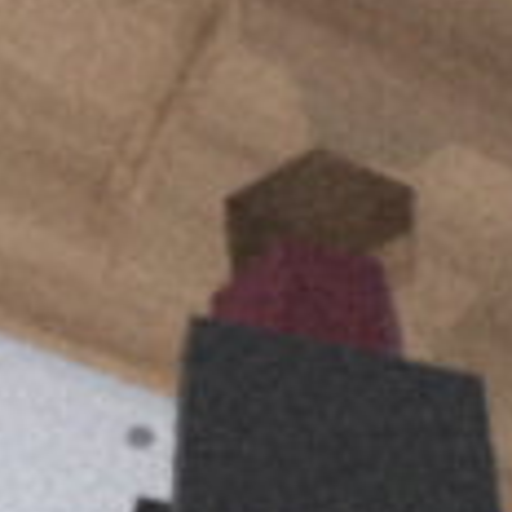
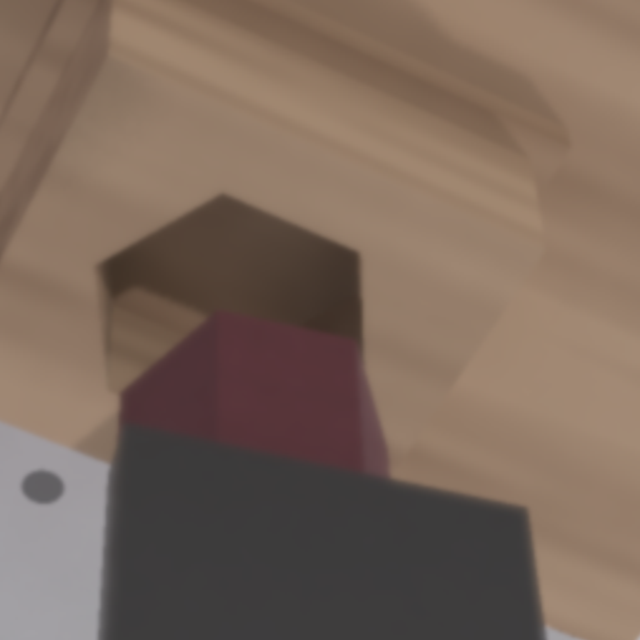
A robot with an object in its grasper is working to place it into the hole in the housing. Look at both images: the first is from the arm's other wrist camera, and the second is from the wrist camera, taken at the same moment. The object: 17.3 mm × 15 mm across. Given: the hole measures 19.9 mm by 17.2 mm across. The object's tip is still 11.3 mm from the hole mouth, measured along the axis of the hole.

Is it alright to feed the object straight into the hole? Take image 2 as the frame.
Not yet. Turn the object 12° clockwise, as seen from its rear end. Shift the object 1.5 mm left. Then guide it straight in.
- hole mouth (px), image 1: (322, 240)
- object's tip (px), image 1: (307, 317)
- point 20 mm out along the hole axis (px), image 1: (327, 376)
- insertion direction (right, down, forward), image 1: [0.00, -0.64, 0.77]
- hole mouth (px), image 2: (231, 323)
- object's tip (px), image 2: (255, 421)
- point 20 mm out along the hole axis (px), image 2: (231, 511)
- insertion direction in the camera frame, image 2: [0.00, -0.64, 0.77]
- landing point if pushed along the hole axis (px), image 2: (254, 318)
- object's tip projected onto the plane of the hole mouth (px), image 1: (305, 243)
